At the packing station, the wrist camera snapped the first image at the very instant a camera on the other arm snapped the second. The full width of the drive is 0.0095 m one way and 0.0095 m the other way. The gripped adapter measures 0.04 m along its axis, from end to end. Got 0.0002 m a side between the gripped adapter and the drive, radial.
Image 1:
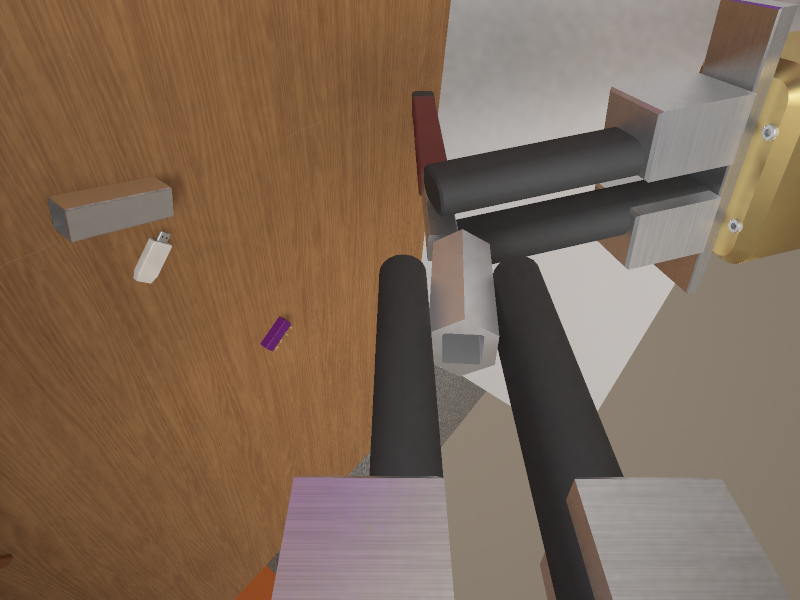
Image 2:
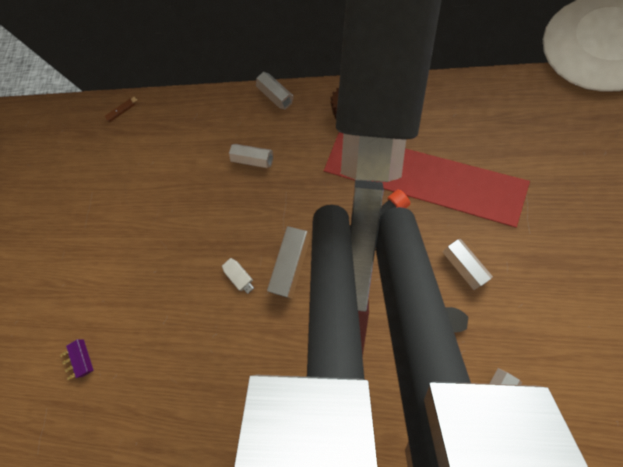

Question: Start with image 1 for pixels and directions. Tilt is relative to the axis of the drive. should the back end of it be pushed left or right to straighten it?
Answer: right
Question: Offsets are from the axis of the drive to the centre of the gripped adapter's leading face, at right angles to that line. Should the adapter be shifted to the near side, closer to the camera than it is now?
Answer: Yes
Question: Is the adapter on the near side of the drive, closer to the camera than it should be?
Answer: No
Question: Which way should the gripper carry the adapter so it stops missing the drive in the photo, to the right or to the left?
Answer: It should carry it to the left.
